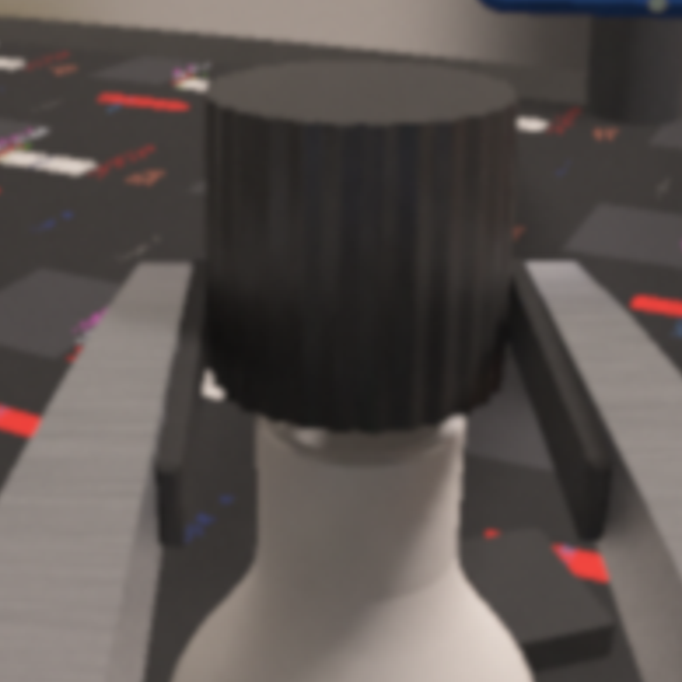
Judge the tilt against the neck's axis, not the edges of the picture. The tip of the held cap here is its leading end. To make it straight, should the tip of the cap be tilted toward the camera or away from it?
The tip should be tilted 2.0° away from the camera.
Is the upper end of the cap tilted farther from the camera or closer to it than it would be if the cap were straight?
farther
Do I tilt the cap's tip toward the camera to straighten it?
No.
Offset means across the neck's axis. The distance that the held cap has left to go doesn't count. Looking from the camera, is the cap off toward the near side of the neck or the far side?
Near side
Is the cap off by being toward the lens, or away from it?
Toward the lens, 5.4 mm.
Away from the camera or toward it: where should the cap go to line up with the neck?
Away from it
